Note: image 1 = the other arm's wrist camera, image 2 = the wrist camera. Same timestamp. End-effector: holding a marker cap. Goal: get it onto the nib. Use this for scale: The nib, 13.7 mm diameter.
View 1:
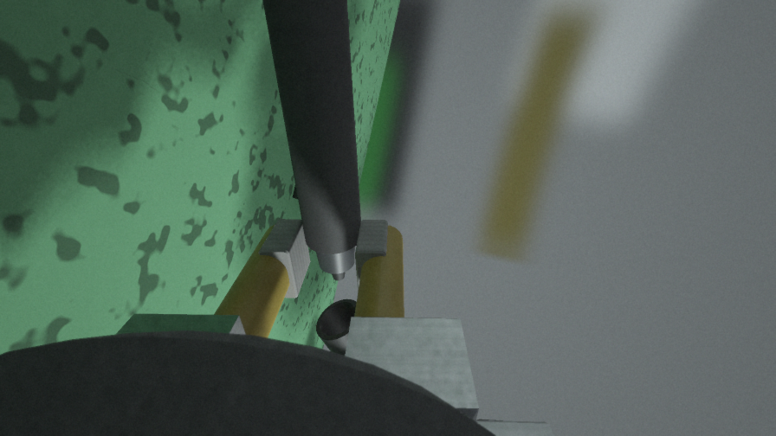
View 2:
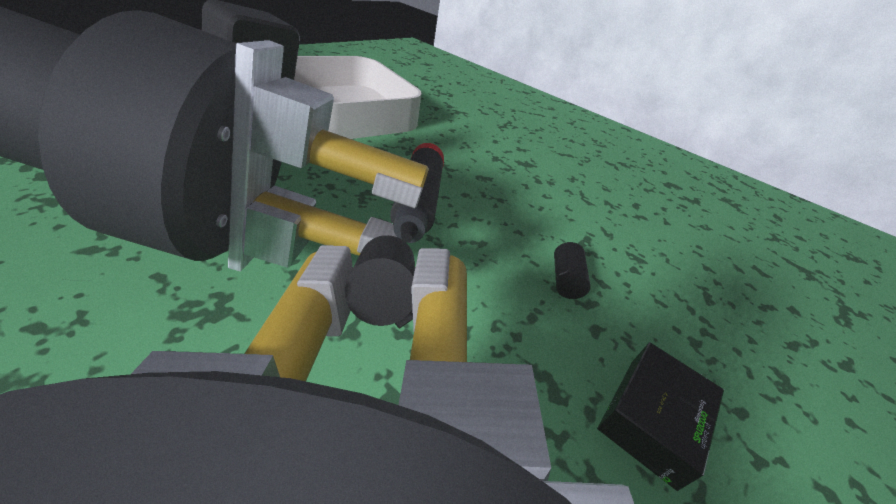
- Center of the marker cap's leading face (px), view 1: (337, 318)
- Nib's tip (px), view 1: (338, 276)
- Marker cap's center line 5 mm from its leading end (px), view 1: (343, 326)
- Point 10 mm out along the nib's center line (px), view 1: (341, 296)
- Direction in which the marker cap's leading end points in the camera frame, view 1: [-0.35, -0.78, -0.52]
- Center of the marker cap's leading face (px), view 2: (387, 261)
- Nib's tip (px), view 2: (406, 238)
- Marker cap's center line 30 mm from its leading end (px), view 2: (381, 291)
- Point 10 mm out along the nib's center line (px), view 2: (403, 252)
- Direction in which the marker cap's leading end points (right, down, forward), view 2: [-0.11, -0.23, 0.97]
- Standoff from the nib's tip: 17 mm
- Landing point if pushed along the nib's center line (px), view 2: (395, 237)
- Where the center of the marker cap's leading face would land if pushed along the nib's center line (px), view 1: (333, 284)

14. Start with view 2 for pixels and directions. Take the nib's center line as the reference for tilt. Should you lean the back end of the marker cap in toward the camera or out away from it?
away

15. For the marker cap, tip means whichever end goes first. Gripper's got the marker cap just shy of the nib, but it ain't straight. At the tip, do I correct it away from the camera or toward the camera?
Toward

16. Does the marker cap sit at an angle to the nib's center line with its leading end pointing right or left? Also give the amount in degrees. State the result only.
Left, 2.4 degrees

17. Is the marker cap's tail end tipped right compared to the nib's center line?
Yes
